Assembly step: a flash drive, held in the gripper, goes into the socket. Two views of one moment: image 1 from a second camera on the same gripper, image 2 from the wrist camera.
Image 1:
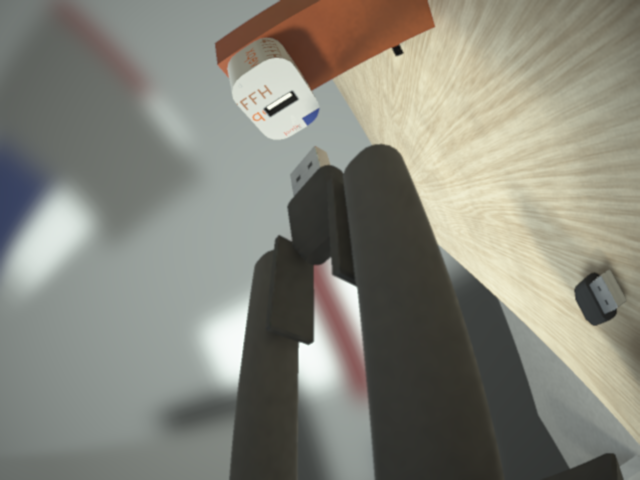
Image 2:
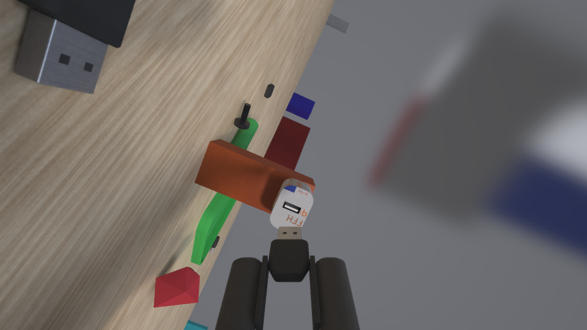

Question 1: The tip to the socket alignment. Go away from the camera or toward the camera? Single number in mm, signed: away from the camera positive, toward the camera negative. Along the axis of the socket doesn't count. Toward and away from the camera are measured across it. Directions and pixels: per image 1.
0.1
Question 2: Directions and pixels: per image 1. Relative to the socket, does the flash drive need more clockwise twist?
Yes.
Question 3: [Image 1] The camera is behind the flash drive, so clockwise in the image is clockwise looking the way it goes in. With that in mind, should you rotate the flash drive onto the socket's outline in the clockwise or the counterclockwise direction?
Rotate it in the clockwise direction.
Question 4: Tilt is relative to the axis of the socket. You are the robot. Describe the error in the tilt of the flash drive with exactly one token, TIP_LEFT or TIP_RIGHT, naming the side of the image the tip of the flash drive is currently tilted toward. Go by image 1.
TIP_RIGHT
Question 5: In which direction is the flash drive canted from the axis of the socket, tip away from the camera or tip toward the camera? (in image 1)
Away
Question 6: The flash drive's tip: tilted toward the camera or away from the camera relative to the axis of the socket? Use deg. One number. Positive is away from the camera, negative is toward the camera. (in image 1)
8
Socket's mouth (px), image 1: (281, 103)
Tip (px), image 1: (307, 163)
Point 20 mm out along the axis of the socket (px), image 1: (294, 136)
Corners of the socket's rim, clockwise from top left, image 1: (262, 108), (292, 90), (299, 99), (270, 117)
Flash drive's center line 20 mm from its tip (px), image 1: (319, 211)
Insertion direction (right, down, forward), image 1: [-0.29, -0.79, 0.54]
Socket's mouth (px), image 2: (291, 207)
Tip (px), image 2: (290, 229)
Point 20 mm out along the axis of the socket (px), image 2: (291, 219)
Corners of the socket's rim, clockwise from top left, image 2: (284, 201), (301, 208), (298, 214), (282, 207)
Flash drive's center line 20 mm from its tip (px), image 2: (289, 256)
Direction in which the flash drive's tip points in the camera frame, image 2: [0.01, -0.35, 0.94]
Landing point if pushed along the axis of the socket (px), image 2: (290, 207)
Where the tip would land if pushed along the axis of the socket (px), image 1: (282, 102)
